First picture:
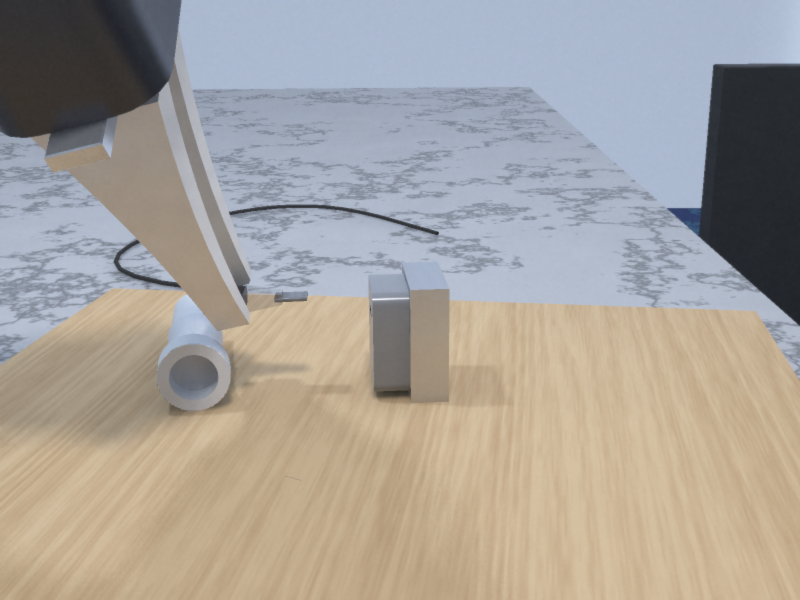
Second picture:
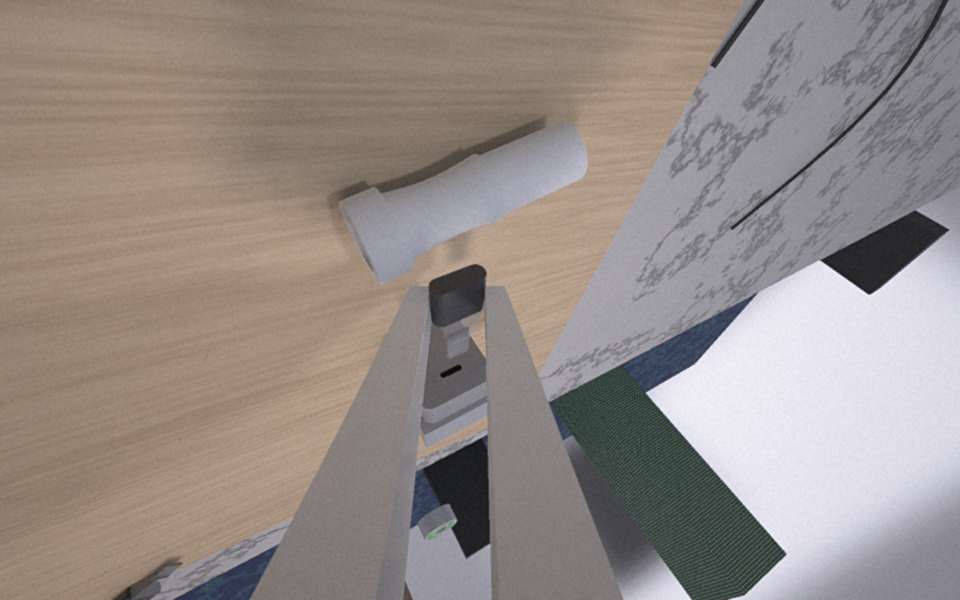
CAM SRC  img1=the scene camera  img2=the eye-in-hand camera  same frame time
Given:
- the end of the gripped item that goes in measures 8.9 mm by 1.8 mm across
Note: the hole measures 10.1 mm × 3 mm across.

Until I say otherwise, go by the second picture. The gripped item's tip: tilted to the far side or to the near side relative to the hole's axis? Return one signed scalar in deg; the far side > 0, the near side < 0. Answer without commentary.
-2
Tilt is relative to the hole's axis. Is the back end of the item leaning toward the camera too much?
No
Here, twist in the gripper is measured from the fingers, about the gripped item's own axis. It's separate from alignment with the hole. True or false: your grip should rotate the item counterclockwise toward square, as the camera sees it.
False
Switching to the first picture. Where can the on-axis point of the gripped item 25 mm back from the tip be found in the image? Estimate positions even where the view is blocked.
[244, 298]
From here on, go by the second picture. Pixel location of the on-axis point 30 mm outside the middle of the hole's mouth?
[449, 331]
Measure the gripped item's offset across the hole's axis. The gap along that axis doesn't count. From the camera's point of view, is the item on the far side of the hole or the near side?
The near side
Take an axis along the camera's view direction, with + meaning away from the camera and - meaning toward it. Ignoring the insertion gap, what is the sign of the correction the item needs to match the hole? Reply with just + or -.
+
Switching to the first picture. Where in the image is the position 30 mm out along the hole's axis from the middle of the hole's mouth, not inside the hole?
[295, 312]
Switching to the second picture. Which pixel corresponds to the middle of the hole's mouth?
[451, 371]
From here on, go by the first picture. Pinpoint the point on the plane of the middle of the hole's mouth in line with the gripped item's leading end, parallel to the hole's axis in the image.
[370, 294]
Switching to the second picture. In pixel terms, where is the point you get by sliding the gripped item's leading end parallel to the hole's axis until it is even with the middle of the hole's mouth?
[458, 384]
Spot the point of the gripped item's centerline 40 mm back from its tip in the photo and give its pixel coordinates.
[458, 279]
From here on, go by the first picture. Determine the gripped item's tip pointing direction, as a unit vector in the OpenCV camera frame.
[1.00, -0.05, 0.03]
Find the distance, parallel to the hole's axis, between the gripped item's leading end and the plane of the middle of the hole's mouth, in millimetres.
25 mm
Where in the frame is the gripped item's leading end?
[307, 296]
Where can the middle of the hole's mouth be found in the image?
[370, 310]
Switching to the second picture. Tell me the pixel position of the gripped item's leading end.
[457, 352]
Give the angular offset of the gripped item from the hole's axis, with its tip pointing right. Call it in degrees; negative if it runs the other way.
-1
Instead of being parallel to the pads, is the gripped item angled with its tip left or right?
left
